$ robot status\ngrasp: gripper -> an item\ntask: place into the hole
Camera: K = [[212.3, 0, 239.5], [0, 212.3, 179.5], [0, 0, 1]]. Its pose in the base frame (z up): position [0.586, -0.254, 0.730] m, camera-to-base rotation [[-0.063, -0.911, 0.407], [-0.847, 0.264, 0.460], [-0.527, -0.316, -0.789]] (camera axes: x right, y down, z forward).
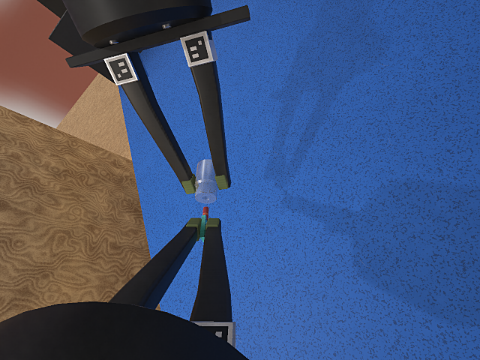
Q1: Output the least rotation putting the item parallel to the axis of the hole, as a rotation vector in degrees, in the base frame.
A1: [-1, -6, -7]
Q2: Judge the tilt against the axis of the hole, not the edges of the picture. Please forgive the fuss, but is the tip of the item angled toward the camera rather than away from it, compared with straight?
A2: No
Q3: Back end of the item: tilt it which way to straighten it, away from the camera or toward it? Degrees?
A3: Away from the camera, 9°
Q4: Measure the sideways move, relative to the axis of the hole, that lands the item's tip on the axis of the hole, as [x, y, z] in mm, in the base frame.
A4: [0.5, -0.7, 2.2]
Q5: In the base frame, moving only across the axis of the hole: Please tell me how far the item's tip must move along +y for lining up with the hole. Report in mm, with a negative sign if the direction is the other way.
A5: -1
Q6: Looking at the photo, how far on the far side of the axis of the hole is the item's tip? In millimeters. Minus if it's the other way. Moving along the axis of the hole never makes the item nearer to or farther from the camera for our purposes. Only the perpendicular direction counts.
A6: 2
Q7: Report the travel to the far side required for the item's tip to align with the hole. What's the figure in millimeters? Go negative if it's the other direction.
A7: -2
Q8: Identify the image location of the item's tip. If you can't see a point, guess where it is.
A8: [206, 208]
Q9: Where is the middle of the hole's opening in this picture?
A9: [205, 198]
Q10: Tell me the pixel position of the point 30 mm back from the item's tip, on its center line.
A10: [203, 239]
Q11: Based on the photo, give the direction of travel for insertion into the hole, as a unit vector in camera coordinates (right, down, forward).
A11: [-0.02, -0.81, 0.58]
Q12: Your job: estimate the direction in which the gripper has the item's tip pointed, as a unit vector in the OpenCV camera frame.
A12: [-0.06, -0.71, 0.70]
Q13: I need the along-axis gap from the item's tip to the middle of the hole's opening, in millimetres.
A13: 9 mm
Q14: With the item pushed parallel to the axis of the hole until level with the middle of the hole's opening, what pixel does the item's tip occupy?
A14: [206, 199]
